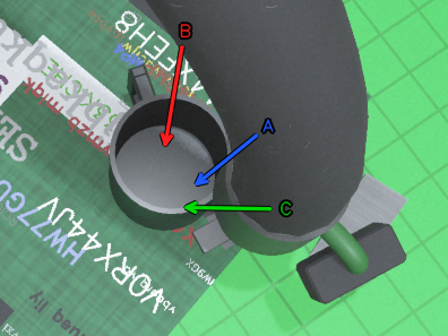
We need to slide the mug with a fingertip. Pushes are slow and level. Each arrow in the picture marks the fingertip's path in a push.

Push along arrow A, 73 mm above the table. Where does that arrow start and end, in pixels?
From [256, 135] to [197, 183]

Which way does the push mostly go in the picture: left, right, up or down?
left

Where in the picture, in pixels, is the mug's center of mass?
[163, 159]

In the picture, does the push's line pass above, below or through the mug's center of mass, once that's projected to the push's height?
Below it

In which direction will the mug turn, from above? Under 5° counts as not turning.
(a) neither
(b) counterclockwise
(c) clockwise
c
